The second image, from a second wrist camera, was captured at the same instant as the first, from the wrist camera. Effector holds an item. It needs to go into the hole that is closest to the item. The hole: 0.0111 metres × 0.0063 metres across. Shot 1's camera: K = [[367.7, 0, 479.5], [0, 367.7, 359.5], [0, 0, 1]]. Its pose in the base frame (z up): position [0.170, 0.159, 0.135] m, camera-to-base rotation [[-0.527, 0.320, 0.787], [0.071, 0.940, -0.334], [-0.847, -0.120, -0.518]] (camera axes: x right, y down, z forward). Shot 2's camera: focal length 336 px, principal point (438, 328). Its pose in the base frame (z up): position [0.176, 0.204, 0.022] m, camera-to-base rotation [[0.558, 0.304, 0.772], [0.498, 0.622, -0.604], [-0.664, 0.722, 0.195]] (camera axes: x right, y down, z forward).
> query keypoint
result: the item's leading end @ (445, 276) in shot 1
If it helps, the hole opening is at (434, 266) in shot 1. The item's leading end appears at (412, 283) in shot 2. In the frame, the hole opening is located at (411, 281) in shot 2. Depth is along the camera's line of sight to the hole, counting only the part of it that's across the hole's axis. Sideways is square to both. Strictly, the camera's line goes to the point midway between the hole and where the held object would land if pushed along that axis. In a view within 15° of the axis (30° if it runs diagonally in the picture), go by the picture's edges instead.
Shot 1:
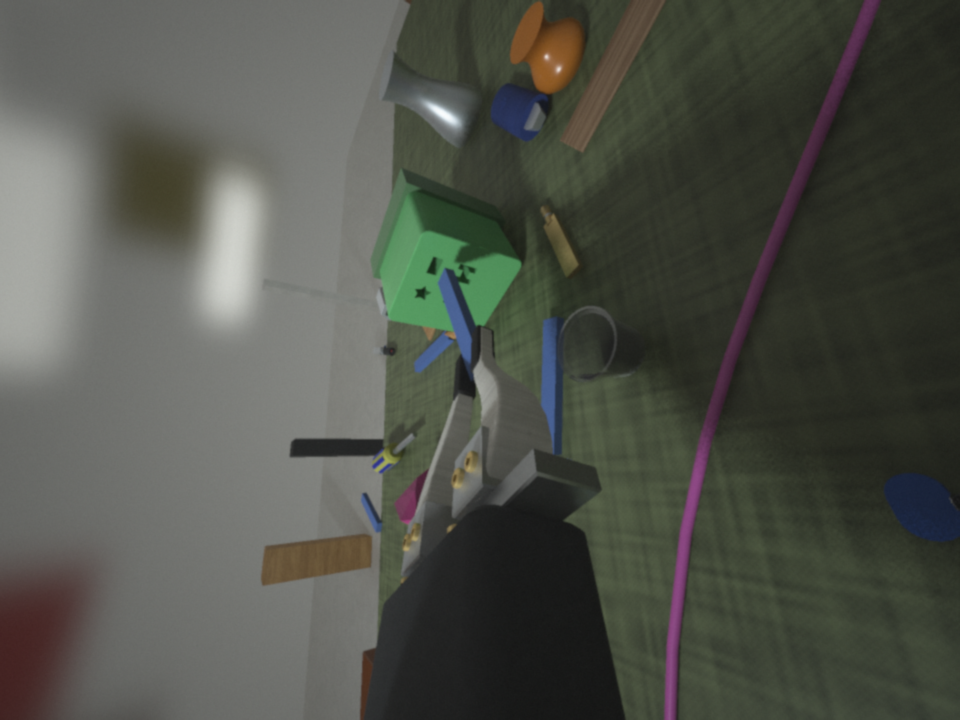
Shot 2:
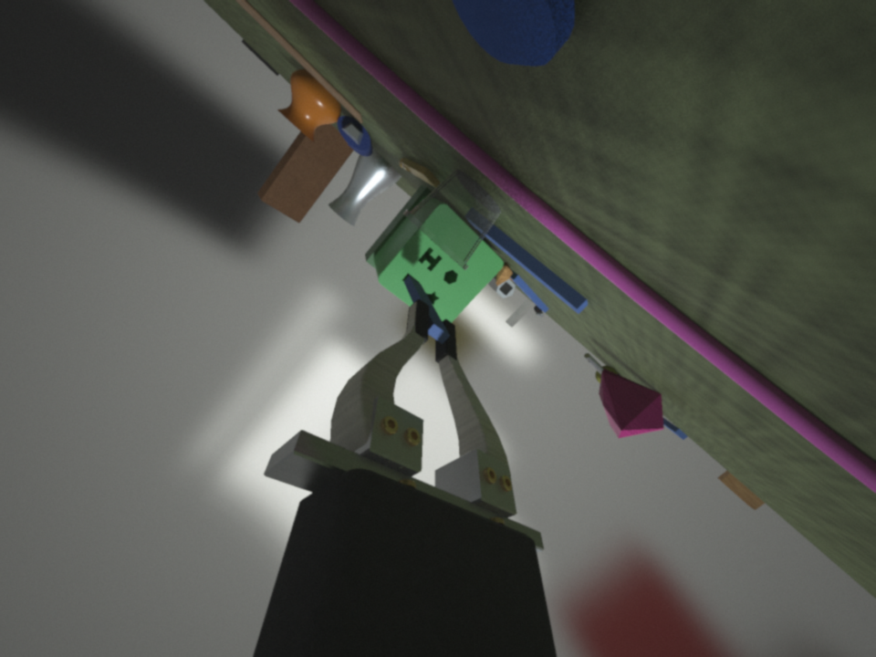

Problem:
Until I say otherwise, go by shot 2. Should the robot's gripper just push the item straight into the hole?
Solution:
No. Move the item 3.9 mm away from the viewer. Then guide it straight in.
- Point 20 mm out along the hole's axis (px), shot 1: (442, 287)
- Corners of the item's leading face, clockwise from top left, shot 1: (444, 267), (453, 269), (446, 284), (437, 282)
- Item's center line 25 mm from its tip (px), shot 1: (456, 306)
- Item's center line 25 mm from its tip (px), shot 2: (419, 297)
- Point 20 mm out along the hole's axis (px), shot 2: (416, 292)
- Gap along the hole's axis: 13.8 mm
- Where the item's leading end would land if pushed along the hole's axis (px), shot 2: (409, 276)
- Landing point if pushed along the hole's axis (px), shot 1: (440, 262)
